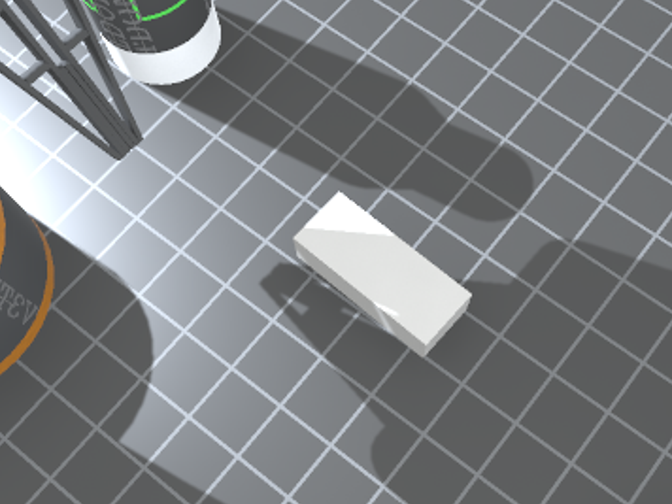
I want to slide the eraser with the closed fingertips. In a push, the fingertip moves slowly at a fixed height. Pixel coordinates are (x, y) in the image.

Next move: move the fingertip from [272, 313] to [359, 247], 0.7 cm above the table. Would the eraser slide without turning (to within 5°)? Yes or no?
No
